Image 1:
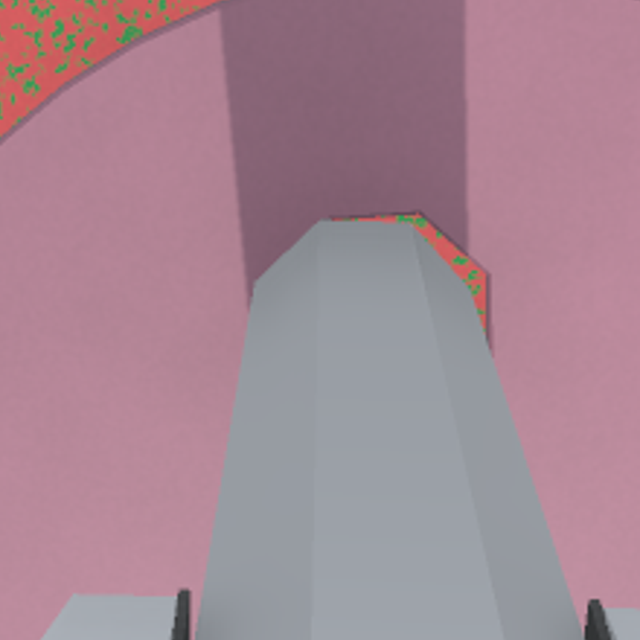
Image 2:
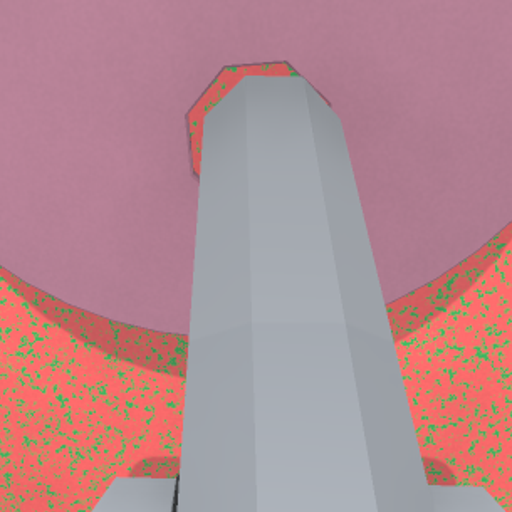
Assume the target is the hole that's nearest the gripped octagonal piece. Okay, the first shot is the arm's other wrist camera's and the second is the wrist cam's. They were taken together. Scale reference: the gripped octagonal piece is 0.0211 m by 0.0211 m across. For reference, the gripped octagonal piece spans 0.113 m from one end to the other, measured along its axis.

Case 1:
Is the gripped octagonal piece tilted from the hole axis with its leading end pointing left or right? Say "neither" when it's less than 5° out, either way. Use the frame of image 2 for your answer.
neither
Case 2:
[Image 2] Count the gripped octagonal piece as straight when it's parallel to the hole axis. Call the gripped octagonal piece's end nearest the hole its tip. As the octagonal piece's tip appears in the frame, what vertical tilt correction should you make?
Tip tilted down
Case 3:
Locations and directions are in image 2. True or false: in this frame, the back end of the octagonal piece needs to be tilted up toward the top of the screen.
True
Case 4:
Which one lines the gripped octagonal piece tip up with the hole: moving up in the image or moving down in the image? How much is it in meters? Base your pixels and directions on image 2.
Up, 0.0004 m
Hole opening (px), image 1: (377,328)
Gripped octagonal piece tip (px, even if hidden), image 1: (359,327)
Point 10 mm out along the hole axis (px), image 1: (380,361)
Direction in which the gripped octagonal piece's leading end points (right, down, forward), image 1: [0.03, -0.41, 0.91]
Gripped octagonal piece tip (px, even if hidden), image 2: (270,144)
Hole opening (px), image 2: (259,140)
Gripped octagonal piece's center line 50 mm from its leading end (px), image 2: (282,289)
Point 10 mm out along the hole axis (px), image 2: (260,158)
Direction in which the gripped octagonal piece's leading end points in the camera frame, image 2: [0.01, -0.63, 0.78]
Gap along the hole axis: 0.0009 m
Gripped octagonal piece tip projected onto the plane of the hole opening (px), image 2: (270,143)
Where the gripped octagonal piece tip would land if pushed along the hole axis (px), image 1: (359,324)
